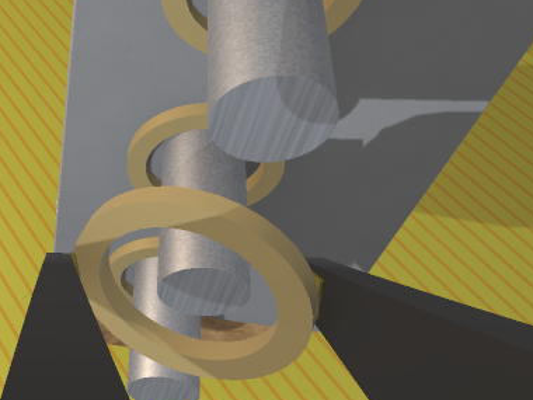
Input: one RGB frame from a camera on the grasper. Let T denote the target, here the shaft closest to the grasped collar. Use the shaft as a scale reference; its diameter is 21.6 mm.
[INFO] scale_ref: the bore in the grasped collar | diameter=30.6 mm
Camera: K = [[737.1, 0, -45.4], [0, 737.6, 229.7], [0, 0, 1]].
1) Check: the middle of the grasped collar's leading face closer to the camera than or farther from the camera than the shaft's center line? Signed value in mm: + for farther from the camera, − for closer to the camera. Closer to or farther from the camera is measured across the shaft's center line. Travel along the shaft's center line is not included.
10.5
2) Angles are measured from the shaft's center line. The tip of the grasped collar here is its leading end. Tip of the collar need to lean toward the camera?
Yes
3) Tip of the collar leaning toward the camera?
No
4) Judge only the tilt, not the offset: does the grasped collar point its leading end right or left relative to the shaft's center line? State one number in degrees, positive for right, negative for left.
16
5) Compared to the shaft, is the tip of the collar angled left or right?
Right.
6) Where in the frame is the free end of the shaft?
[271, 121]
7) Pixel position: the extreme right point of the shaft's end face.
[338, 116]
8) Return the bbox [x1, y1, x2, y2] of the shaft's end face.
[207, 75, 338, 162]
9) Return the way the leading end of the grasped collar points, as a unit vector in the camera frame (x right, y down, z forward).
[0.51, -0.63, 0.59]
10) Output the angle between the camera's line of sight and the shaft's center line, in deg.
45 degrees
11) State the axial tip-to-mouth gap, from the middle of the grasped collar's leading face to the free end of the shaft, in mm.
26.8 mm
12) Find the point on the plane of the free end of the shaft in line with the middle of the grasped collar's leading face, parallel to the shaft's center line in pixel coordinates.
[193, 165]
